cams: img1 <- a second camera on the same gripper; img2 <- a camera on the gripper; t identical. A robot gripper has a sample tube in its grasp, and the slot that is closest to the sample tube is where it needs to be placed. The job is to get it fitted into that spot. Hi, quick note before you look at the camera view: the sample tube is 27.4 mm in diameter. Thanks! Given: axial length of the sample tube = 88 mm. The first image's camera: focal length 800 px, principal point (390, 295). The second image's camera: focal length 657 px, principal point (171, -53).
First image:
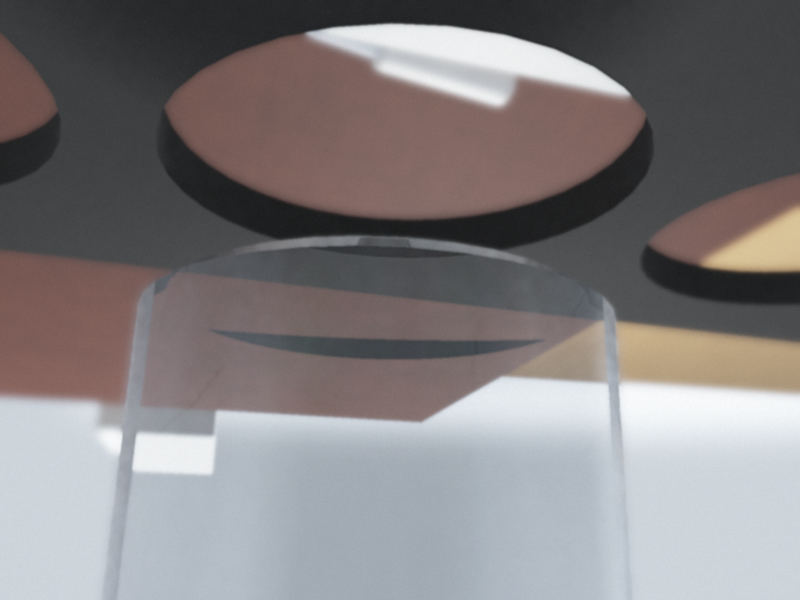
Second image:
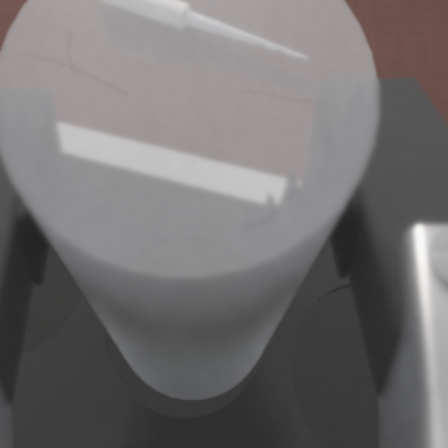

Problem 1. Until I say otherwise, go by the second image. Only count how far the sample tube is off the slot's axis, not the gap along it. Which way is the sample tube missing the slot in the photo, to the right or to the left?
It's missing it to the right.
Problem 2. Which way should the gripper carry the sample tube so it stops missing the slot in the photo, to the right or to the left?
It should carry it to the left.
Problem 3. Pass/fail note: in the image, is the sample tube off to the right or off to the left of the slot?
Off to the right
